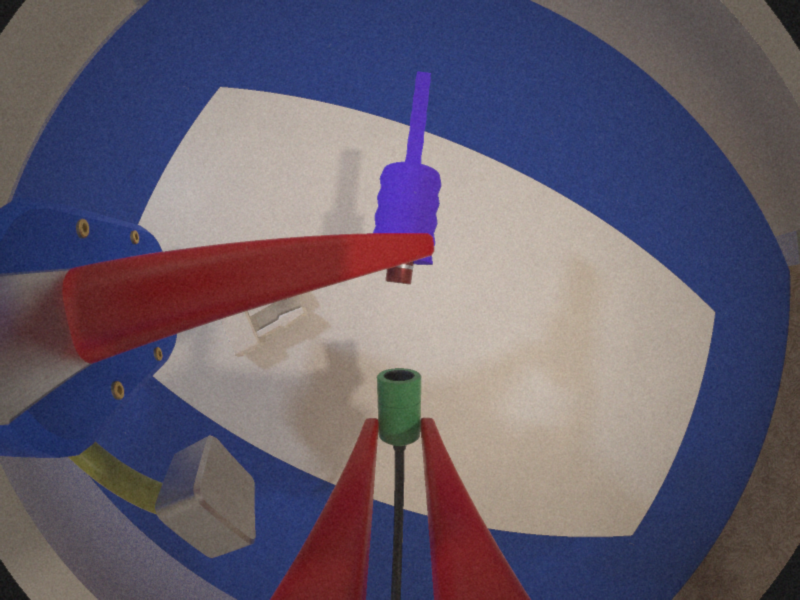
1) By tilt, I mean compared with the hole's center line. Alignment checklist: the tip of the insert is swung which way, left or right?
left

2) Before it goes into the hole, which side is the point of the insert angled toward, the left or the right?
It's angled toward the left.

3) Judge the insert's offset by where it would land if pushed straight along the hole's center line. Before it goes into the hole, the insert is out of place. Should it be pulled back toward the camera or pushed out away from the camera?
Pulled back

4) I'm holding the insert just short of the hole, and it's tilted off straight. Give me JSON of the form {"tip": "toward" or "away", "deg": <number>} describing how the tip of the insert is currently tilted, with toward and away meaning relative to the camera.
{"tip": "toward", "deg": 4}

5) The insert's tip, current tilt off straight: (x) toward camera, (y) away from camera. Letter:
x

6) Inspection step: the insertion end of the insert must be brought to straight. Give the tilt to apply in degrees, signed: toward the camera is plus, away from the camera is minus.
-4°
